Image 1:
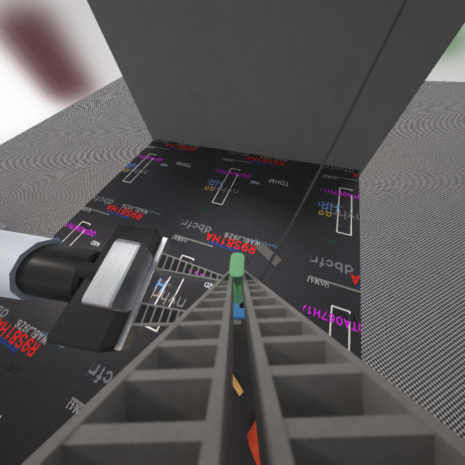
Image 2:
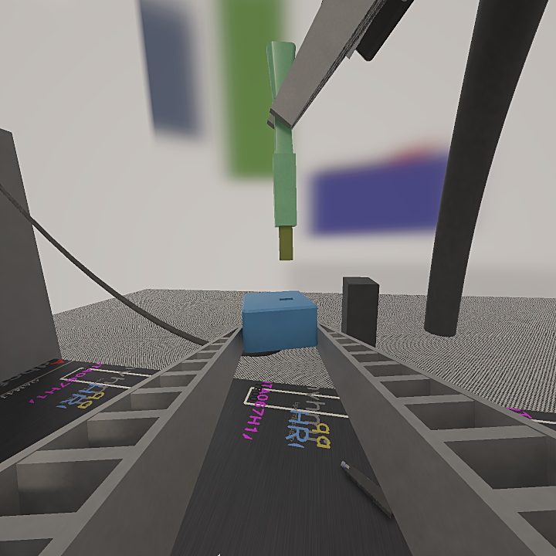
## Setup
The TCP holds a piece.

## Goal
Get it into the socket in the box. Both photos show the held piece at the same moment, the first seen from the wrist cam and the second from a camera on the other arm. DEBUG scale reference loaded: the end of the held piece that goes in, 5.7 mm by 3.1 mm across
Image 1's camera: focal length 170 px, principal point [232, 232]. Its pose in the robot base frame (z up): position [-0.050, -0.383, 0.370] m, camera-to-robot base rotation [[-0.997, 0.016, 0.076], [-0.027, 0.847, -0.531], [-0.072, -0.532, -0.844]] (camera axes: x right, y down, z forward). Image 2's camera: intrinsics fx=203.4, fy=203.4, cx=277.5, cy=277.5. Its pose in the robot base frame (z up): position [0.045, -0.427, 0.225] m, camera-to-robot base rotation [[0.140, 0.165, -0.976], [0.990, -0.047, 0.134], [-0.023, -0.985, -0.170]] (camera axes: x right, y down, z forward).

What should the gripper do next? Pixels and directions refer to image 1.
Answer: Roll the piece 4° counterclockwise, as seen from its tail end. Move the piece 0.003 m right. Then push it straight in.

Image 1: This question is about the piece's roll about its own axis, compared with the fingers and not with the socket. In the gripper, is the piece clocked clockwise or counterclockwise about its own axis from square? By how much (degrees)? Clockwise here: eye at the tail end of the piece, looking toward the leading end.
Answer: Can't tell exactly from this view: somewhere between 29° clockwise and 10° counterclockwise. A closer look or another angle would help.
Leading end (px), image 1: [238, 300]
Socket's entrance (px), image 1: [241, 304]
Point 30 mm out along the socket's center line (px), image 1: [242, 297]
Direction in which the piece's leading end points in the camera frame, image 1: [0.04, 0.53, 0.84]
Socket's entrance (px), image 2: [286, 299]
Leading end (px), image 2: [286, 260]
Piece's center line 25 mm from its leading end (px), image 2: [284, 201]
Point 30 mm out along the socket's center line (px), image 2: [284, 234]
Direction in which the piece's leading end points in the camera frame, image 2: [0.03, 0.99, 0.14]
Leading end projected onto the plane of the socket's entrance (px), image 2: [287, 300]
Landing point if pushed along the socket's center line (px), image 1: [238, 304]
